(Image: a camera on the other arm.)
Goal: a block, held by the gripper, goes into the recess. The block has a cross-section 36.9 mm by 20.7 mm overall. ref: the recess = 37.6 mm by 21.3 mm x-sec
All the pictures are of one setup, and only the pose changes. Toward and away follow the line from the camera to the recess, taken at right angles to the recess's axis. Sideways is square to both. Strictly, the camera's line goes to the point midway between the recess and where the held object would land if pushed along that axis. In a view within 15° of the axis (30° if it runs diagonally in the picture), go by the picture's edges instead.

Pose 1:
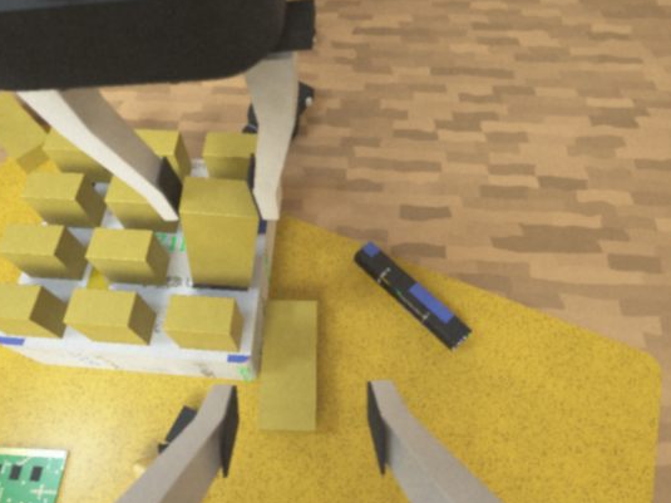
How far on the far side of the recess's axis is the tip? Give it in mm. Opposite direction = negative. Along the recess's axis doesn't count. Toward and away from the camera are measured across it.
-1
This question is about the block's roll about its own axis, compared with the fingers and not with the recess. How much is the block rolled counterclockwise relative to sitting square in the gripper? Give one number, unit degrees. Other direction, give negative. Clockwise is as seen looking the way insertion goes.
3.9
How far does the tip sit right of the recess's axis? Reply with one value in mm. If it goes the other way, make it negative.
2

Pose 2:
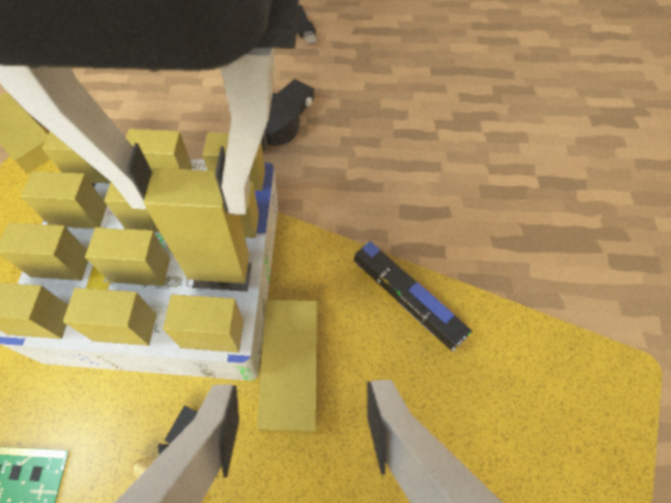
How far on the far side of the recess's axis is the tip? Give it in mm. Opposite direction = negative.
0
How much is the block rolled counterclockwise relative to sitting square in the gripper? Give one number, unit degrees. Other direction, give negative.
0.0
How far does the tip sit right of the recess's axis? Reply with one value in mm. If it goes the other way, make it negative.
0
